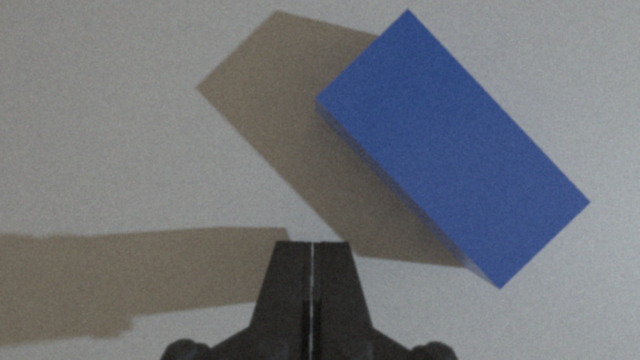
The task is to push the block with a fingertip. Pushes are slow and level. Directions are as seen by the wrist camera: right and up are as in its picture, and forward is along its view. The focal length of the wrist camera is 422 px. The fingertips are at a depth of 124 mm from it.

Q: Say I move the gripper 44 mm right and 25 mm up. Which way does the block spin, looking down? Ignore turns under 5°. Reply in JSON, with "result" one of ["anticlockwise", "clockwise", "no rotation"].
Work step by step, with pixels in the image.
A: The push goes from [312, 273] to [462, 189].
In the image, it goes mostly right.
The center of mass is at [440, 152].
The push's line passes below the center of mass.
Pushing right, below the center of mass, turns it counterclockwise.
Answer: {"result": "anticlockwise"}

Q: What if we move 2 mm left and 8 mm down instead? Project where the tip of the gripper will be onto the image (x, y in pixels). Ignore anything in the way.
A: [306, 301]

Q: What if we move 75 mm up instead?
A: [312, 20]

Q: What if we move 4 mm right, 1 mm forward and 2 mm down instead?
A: [326, 278]

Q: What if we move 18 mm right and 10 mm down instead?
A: [371, 306]
